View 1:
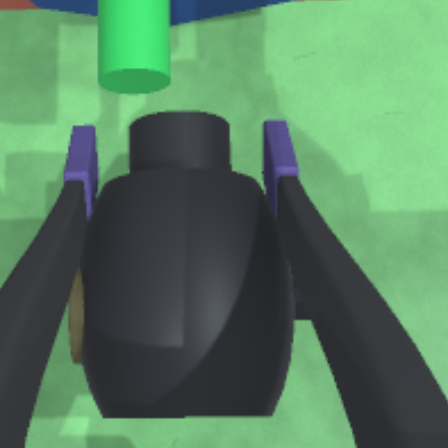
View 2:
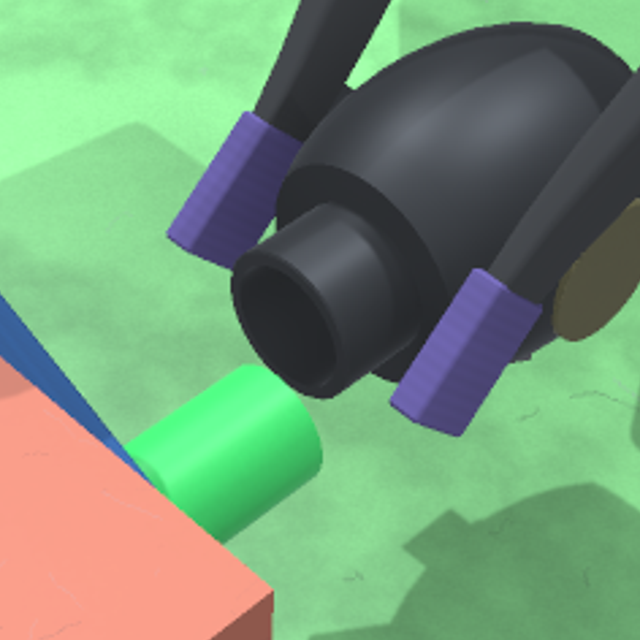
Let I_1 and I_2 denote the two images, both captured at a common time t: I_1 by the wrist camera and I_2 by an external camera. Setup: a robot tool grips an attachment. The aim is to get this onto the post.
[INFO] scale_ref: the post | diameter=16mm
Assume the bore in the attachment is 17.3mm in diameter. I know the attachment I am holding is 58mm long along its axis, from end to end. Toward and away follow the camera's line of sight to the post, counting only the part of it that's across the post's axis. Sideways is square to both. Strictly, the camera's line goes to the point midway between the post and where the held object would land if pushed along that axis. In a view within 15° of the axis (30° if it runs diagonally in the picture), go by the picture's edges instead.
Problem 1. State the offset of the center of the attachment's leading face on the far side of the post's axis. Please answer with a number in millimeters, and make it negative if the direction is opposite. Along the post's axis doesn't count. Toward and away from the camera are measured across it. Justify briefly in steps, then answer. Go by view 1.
View 1: leading end at (178, 126), post at (134, 81)
View 2: leading end at (286, 326), post at (275, 422)
Let g be the gap along the axis, d the offset away from view 1's camera, and s the offset to the right in view 1
s ≈ 9.4 mm
In view 1 it looks 9.4 mm out along the axis: 0.94 g + 0.35 d - 0.01 s = 9.4
In view 2 it looks 7.9 mm out along the axis: 0.88 g - 0.4 d - 0.27 s = 7.9
Solving: g = 10.9 mm, d = -2.1 mm
=> -2.1

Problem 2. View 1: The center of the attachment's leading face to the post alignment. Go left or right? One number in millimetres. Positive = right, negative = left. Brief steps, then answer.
Leading end at (178, 126), post at (134, 81)
Gap along the axis ≈ 11.0 mm
Pushed straight on, it lands at (177, 77)
Its miss has a component of 43.3 px right
Scale that way ≈ 4.61 px/mm
Offset = 43.3 / 4.61 = 9.4 mm
=> -9.4
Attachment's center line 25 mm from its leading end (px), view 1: (182, 244)
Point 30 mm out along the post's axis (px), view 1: (135, 218)
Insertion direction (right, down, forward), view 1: [-0.01, -0.94, 0.34]
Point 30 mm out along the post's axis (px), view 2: (443, 303)
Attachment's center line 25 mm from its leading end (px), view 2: (422, 234)
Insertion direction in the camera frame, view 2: [-0.70, 0.42, -0.57]
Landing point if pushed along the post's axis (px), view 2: (222, 370)

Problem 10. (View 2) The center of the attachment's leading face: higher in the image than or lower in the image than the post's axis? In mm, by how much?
8.9 mm higher

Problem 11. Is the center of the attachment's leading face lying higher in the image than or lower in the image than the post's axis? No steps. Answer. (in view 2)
Higher

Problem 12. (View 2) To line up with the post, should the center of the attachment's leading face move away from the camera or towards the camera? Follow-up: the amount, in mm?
3.7 mm towards

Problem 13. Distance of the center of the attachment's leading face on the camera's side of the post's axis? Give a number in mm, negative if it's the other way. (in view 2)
-3.7
